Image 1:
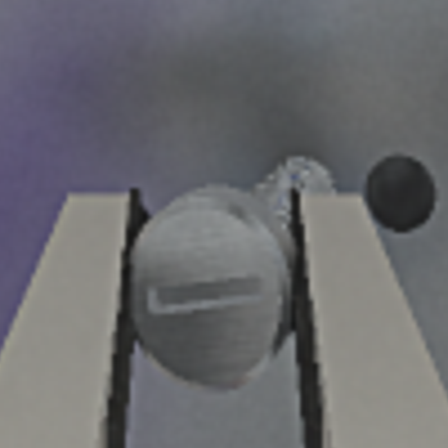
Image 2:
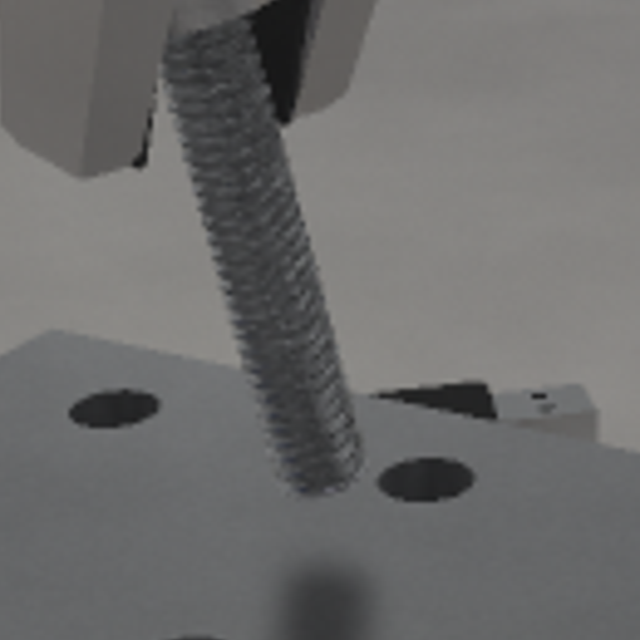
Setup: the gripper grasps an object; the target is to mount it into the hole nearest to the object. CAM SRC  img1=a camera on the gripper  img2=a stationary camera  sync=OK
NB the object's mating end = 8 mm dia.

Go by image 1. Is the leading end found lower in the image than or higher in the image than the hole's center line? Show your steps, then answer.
Leading end at (303, 193), hole at (400, 193)
Gap along the axis ≈ 4.9 mm
Pushed straight in, it lands at (303, 181)
Its miss has a component of 10.4 px up in the image
Scale that way ≈ 9.16 px/mm
Offset = 10.4 / 9.16 = 1.1 mm
Final answer: higher

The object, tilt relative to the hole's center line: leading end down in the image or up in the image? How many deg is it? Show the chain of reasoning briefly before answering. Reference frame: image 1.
Leading end at (303, 193)
30 mm back along its center line: (248, 249)
If it were straight, that would be at (302, 280)
The difference has a component of 28.2 px up in the image
At about 11.29 px/mm, that's 28.2 / 11.29 = 2.5 mm
Its rear end leans asin(2.5 / 30) = 5° that way, so its leading end points down in the image
Final answer: down, 5 degrees

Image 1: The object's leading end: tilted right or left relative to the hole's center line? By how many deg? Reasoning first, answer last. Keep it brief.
Leading end at (303, 193)
30 mm back along its center line: (248, 249)
If it were straight, that would be at (302, 280)
The difference has a component of 53.4 px left
At about 10.23 px/mm, that's 53.4 / 10.23 = 5.2 mm
Its rear end leans asin(5.2 / 30) = 10° that way, so its leading end points right
Final answer: right, 10 degrees
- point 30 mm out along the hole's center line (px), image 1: (418, 278)
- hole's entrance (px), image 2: (426, 479)
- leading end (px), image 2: (322, 474)
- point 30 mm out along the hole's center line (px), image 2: (410, 149)
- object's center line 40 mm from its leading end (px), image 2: (199, 26)
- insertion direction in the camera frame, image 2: [0.03, 0.96, 0.29]
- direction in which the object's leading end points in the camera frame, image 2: [0.20, 0.91, 0.37]
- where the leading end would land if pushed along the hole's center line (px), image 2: (326, 528)
